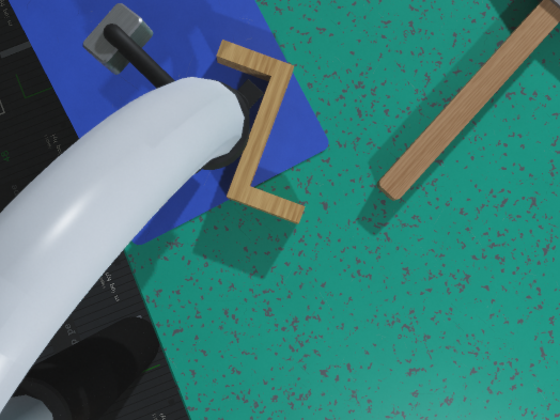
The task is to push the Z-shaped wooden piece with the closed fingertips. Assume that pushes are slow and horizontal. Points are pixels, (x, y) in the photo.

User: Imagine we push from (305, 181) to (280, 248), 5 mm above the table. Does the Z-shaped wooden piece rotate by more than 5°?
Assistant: Yes.
